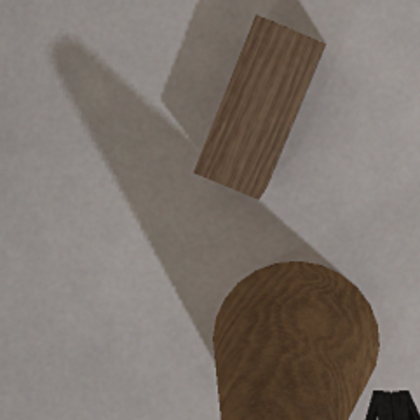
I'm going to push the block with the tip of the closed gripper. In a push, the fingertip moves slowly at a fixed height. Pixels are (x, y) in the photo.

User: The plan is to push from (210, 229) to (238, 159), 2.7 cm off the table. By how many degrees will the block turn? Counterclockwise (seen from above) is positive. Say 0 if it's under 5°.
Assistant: 0
